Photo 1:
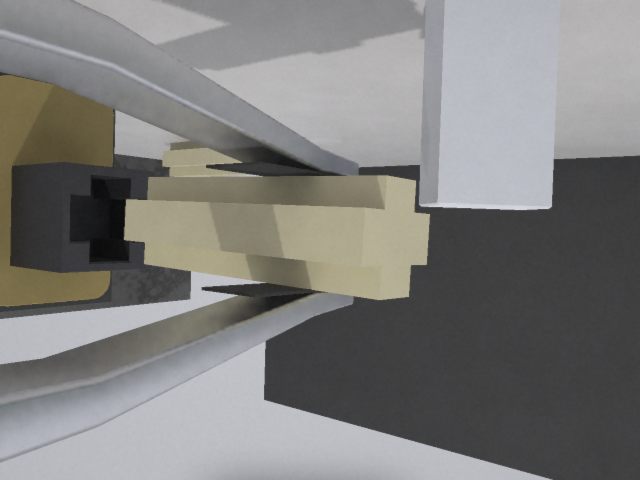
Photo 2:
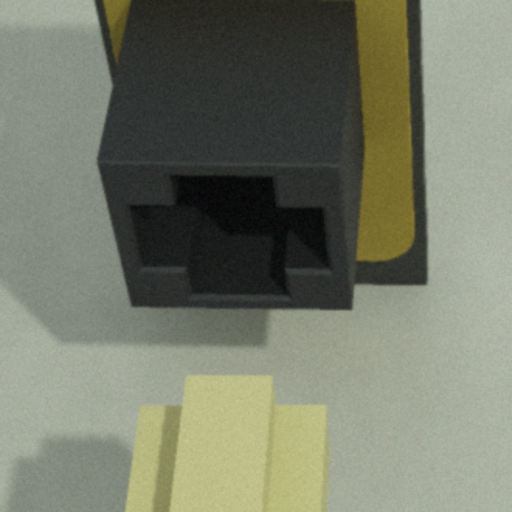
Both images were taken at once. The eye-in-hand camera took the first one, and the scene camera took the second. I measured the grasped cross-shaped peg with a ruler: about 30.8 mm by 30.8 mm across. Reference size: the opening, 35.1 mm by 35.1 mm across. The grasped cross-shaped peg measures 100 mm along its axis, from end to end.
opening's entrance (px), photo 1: (112, 219)
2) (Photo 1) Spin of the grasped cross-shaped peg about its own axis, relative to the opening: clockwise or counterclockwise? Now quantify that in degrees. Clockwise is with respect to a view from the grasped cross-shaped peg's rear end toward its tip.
clockwise, 1°
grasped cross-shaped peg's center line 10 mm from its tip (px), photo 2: (232, 480)
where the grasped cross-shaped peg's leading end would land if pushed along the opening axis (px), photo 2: (260, 240)
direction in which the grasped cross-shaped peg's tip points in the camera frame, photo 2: [-0.02, -0.73, 0.69]
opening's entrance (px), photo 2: (230, 240)
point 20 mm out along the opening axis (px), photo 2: (218, 329)
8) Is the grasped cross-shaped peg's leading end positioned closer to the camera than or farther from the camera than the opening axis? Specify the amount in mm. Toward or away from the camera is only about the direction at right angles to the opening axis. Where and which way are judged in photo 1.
closer, 5.5 mm
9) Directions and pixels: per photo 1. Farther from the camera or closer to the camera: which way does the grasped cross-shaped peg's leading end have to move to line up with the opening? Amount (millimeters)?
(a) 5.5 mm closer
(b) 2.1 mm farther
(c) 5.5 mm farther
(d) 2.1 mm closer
c
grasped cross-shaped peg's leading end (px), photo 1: (162, 221)
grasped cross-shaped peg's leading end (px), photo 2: (236, 429)
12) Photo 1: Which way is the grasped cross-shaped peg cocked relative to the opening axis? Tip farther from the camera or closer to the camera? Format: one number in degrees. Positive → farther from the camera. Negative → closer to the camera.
+2
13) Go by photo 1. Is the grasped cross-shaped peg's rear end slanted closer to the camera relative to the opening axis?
yes
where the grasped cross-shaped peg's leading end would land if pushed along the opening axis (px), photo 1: (99, 219)
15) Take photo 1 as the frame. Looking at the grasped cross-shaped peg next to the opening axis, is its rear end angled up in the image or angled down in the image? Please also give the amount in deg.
down, 1°
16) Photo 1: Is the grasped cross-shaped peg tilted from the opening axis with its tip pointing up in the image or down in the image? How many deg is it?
up, 1°
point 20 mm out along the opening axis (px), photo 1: (141, 220)
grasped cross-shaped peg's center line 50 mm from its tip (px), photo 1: (259, 228)
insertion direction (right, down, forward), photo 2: [0.01, -0.74, 0.67]
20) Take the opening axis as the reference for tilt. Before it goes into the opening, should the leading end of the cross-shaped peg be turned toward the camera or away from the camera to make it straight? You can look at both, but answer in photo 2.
toward
